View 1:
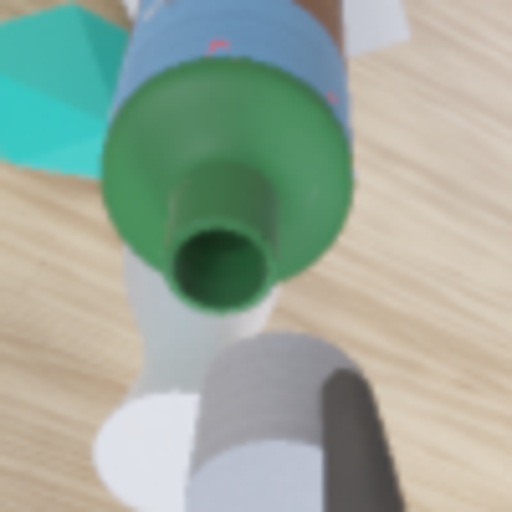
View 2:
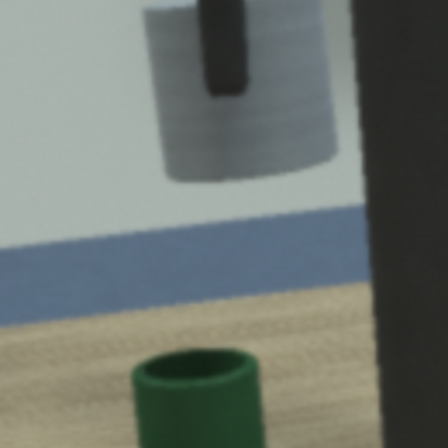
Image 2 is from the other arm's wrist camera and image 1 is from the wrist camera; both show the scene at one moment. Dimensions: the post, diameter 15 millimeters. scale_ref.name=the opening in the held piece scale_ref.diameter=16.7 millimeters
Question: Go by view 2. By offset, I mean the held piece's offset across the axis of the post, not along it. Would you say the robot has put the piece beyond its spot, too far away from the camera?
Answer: Yes
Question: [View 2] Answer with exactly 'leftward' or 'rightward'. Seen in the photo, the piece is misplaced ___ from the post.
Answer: rightward
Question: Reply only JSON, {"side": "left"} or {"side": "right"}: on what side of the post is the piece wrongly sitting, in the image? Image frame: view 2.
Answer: {"side": "right"}
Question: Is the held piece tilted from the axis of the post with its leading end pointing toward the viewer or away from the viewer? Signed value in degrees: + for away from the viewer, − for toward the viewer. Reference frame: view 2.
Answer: -1
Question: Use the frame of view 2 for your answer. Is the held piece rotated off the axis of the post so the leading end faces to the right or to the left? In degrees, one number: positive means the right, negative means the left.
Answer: 2
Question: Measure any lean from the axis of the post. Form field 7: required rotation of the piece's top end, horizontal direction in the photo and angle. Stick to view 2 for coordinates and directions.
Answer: Right, 2°
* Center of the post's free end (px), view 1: (219, 270)
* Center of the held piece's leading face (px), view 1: (285, 399)
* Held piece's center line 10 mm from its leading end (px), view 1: (282, 456)
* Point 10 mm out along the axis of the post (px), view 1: (215, 316)
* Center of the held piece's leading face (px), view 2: (251, 165)
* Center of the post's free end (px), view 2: (194, 364)
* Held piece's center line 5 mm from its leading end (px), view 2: (246, 121)
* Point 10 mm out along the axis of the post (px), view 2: (186, 281)
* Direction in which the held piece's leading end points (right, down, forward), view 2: [0.15, 0.96, 0.25]
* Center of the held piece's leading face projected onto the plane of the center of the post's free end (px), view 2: (267, 352)
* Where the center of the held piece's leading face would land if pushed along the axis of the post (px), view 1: (286, 289)
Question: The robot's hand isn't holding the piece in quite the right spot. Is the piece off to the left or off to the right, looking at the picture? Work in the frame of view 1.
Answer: It's off to the right.
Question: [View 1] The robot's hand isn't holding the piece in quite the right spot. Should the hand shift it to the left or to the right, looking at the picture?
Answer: It should shift it to the left.
